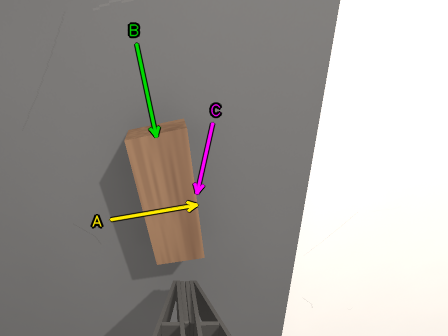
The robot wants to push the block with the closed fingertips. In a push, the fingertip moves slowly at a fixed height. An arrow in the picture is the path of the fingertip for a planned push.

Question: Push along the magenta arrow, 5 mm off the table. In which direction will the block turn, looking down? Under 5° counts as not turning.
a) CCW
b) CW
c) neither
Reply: c
